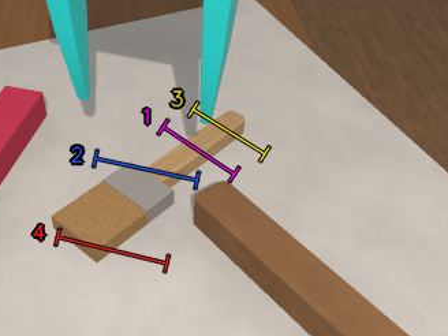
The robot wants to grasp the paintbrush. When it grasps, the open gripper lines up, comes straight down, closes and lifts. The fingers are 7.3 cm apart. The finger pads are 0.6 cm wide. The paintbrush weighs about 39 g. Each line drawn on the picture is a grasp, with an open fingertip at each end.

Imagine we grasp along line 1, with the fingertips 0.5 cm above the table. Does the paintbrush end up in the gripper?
Yes.
